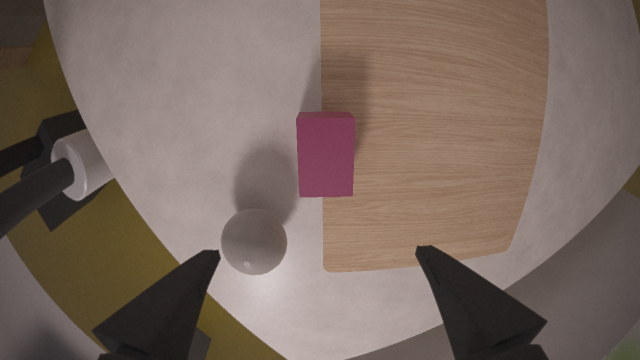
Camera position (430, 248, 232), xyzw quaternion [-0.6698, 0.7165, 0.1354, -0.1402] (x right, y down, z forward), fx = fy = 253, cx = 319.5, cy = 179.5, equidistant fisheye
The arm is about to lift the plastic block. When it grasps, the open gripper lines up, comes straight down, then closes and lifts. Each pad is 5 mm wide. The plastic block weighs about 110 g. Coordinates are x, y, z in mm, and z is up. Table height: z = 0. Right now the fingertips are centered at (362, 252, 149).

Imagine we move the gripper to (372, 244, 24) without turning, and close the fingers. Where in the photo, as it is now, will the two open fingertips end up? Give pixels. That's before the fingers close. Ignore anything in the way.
(274, 150) and (373, 149)

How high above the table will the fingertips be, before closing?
24 mm

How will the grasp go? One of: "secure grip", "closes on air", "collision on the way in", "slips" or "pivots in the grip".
secure grip
